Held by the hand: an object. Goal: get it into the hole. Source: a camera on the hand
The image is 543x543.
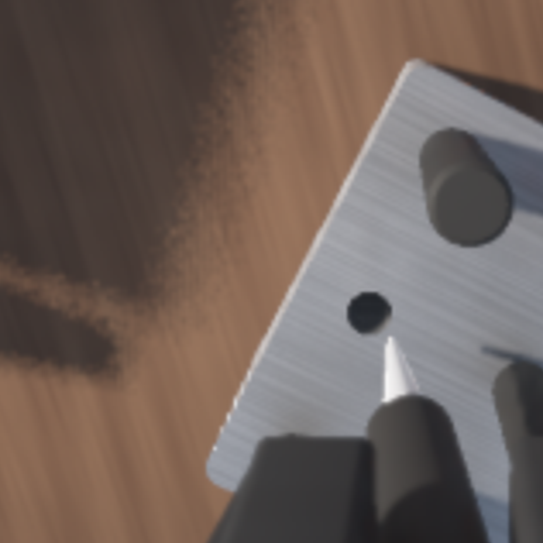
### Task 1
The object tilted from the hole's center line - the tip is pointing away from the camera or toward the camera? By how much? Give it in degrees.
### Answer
Away, 1.5°
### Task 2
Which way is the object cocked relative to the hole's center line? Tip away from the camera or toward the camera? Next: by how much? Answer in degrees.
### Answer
Away, 1.5°
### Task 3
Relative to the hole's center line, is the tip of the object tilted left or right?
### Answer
Left
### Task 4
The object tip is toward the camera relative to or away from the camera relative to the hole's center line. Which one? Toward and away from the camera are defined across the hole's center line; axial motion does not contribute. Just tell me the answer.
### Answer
Away
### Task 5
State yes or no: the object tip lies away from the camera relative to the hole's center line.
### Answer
Yes
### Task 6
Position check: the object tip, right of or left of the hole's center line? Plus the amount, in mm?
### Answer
Right, 4.4 mm
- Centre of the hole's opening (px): x=369, y=313
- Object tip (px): x=391, y=340
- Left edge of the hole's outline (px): x=346, y=312
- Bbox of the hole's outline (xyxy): [346, 291, 392, 335]
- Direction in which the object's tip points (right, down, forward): [-0.10, -0.16, 0.98]
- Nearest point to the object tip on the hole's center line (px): x=367, y=332
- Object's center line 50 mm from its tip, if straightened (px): x=389, y=459
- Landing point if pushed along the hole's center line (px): x=392, y=321
